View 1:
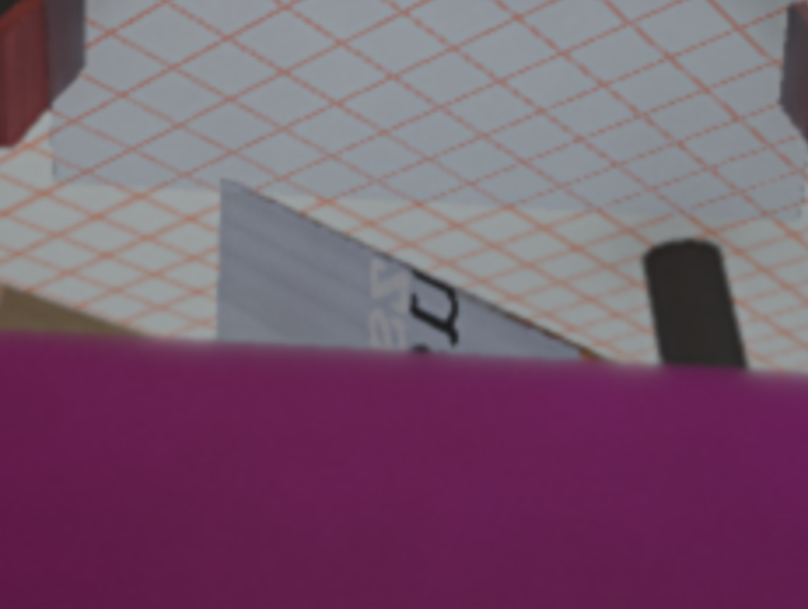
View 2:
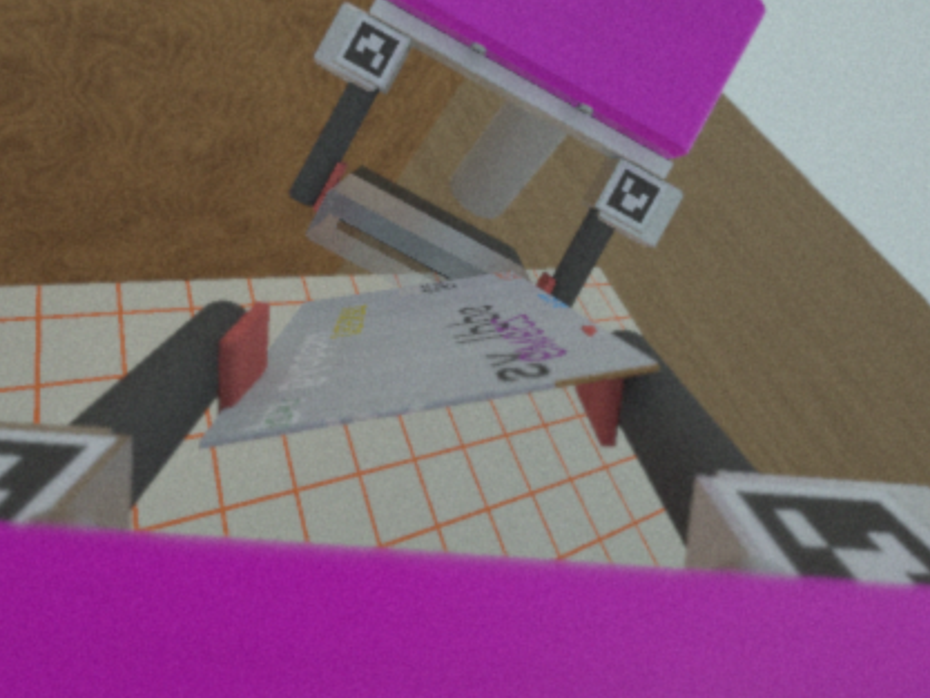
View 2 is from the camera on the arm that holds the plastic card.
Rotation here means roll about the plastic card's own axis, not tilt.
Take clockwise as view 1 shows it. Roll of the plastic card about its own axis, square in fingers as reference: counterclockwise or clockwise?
clockwise
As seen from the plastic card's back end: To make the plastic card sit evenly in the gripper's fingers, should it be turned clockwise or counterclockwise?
clockwise
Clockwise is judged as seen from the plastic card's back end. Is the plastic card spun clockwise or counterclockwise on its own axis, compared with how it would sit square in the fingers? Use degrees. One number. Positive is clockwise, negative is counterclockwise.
-12
